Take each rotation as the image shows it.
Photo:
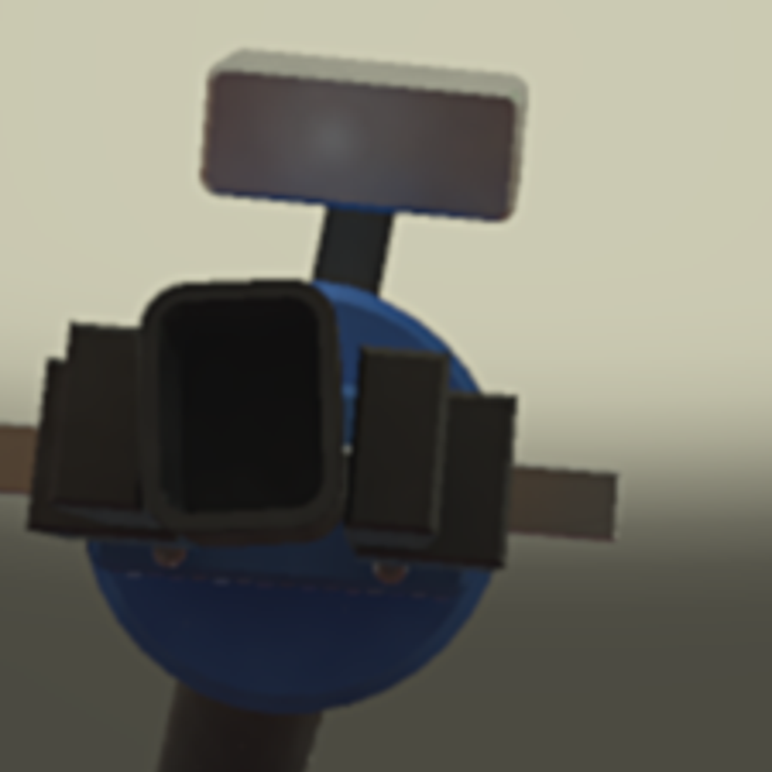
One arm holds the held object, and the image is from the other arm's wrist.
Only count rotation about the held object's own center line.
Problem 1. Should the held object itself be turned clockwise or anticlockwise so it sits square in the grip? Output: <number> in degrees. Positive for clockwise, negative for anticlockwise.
+7
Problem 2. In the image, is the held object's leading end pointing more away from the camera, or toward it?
toward
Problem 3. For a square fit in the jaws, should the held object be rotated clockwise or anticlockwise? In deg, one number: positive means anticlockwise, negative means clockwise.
-7
